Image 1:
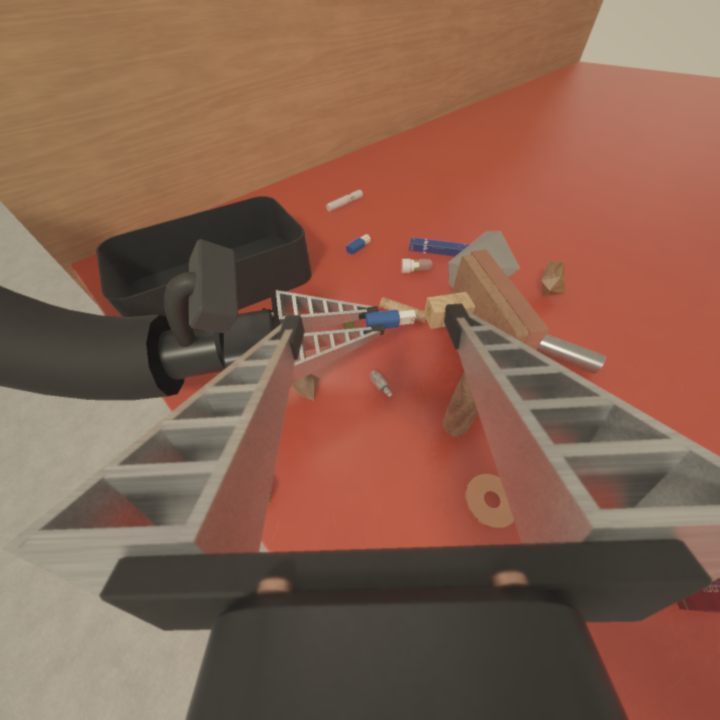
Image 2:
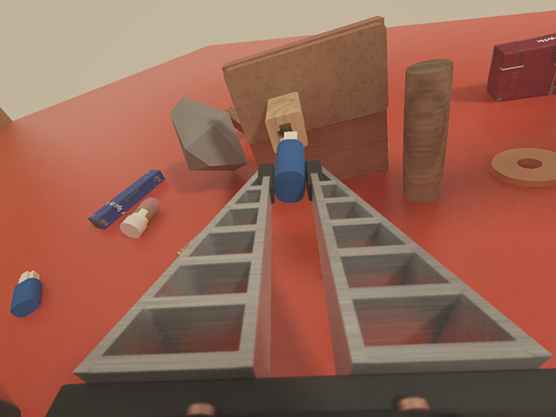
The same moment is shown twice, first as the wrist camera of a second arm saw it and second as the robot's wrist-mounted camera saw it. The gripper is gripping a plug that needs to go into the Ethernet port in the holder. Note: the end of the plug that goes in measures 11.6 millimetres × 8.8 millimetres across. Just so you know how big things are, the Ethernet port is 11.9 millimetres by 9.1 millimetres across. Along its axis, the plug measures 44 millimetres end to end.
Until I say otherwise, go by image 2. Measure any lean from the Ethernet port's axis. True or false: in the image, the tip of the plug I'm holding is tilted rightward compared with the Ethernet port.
True
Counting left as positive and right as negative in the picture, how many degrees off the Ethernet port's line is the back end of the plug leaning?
2°
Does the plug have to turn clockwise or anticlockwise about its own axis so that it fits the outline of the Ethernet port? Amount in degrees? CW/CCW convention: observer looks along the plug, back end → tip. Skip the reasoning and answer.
anticlockwise, 11°
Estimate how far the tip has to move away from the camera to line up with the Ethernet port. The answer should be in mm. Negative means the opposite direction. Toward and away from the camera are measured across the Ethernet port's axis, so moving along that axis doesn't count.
1.9
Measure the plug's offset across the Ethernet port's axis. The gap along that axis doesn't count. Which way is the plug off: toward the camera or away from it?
Toward the camera, 1.9 mm.
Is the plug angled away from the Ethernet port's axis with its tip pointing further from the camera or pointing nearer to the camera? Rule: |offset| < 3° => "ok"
ok
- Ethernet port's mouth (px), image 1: x=429, y=313
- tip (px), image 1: x=414, y=316
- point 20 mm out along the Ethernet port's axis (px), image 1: x=408, y=316
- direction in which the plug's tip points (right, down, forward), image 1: [0.99, -0.13, 0.09]
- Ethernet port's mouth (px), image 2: x=287, y=133
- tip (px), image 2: x=291, y=141
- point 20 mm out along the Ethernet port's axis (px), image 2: x=287, y=148
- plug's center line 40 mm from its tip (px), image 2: x=289, y=181
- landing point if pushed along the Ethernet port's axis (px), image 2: x=290, y=130
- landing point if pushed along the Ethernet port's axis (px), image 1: x=430, y=314
